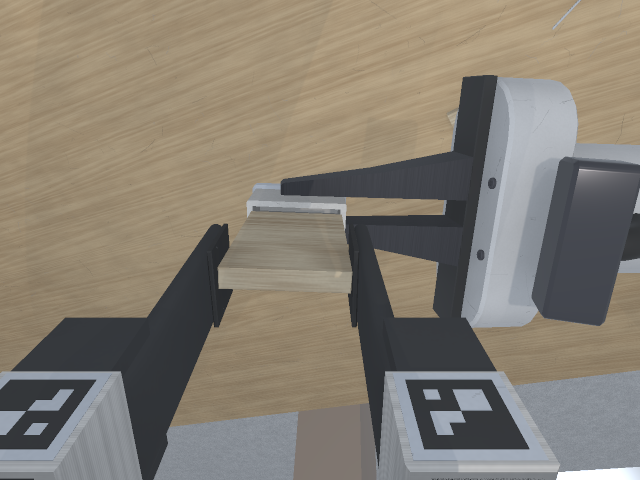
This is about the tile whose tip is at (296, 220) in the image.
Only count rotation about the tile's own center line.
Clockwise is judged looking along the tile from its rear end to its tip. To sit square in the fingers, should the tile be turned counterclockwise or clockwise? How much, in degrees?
Counterclockwise, 2°

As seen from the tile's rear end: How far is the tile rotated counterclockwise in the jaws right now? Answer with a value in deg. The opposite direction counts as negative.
-2
